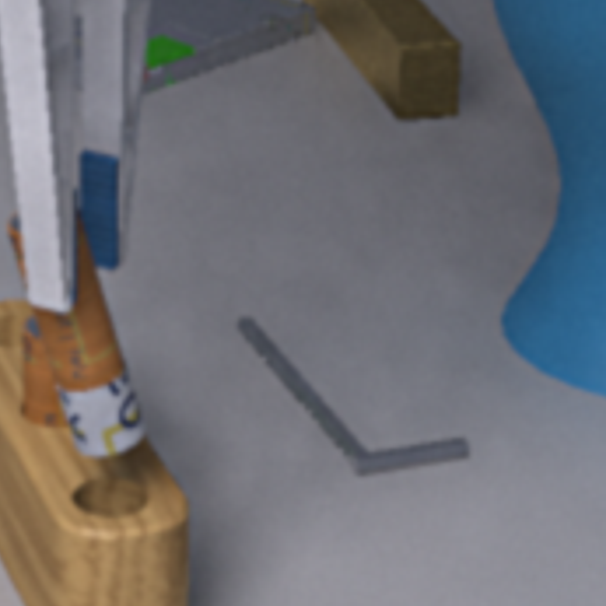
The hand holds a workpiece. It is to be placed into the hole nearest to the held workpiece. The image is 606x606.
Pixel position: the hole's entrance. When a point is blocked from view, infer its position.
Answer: (110, 497)
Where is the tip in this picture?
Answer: (110, 437)
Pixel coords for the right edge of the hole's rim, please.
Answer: (148, 498)
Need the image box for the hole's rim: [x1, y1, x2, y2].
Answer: [72, 477, 148, 517]
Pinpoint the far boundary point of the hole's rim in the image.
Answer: (110, 477)
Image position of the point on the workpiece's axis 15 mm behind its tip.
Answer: (90, 372)
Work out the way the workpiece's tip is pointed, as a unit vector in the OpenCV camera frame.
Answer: [0.29, 0.92, 0.27]
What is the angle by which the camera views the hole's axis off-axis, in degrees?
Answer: 58.8
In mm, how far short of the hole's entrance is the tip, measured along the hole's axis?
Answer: 13.5 mm
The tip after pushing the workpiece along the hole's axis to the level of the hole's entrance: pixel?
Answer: (110, 497)
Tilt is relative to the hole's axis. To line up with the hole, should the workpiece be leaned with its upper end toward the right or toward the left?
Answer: Its upper end should be leaned toward the right.
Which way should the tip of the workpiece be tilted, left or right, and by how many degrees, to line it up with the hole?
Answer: Left, 15.7 degrees
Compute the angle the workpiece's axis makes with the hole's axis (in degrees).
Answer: 15.7
